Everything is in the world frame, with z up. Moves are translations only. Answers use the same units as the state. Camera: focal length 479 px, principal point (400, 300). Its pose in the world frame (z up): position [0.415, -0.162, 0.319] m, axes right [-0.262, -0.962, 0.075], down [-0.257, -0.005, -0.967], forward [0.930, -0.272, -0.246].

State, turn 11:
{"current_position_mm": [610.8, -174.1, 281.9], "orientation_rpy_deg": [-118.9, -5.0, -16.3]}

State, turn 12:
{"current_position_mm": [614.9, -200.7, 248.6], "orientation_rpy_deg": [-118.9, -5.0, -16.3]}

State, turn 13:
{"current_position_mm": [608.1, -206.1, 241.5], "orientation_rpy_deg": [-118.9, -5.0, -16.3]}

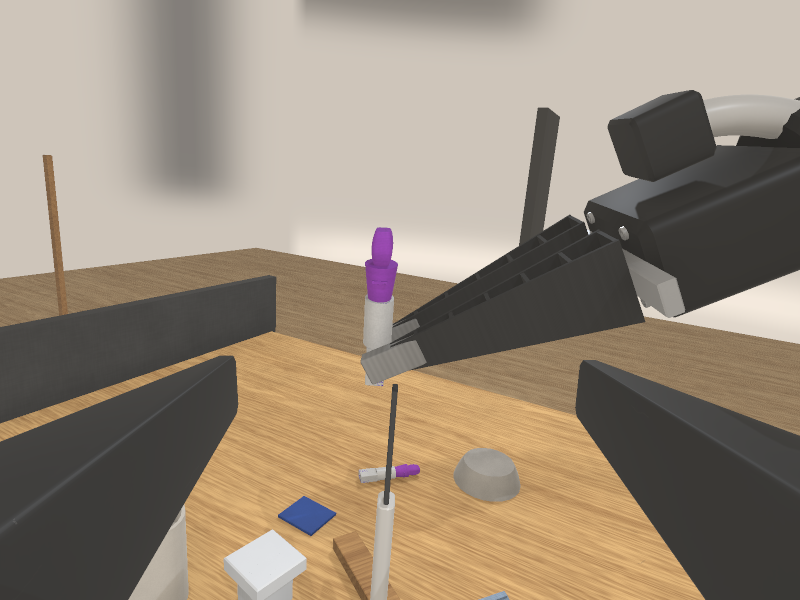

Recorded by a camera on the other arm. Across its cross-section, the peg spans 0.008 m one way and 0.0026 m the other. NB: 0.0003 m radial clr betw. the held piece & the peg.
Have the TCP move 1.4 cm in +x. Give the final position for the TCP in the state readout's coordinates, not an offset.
[622.1, -206.1, 241.5]

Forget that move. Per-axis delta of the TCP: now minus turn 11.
[-2.7, -32.0, -40.4]

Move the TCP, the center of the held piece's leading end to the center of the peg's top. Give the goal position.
[600.0, -213.3, 240.3]
